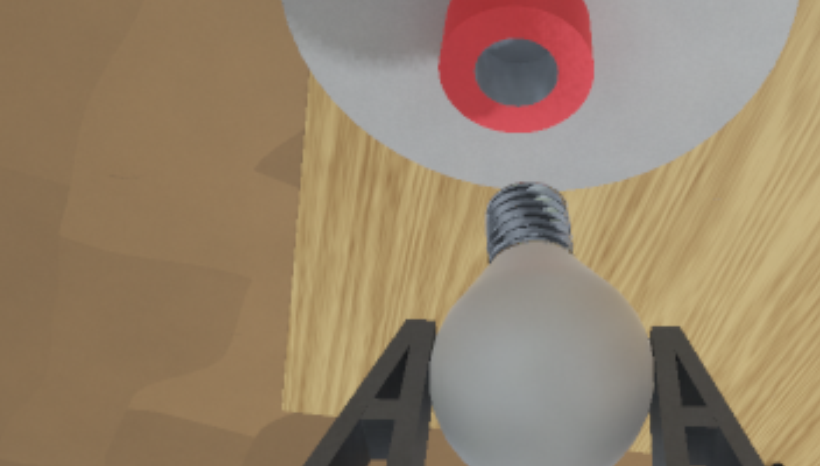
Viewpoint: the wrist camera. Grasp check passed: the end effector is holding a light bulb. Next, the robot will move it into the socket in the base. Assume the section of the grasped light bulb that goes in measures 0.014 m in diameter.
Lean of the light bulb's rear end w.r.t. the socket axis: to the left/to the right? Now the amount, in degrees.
right, 5 degrees
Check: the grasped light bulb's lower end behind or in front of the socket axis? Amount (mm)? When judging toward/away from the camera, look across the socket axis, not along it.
behind, 9.9 mm
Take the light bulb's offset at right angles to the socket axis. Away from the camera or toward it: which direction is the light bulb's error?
Away from the camera.
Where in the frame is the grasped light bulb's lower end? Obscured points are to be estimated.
(526, 209)
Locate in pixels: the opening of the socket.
(516, 73)
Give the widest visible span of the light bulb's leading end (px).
80 px
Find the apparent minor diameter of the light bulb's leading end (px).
56 px
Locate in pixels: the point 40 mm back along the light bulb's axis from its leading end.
(547, 424)
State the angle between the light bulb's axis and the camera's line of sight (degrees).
45 degrees
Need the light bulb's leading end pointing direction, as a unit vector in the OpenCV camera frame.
[-0.11, -0.66, 0.74]
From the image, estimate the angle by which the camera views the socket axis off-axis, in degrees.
36 degrees
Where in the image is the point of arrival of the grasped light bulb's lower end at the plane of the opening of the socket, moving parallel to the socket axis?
(528, 116)
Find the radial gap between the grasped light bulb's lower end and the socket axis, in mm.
10.2 mm
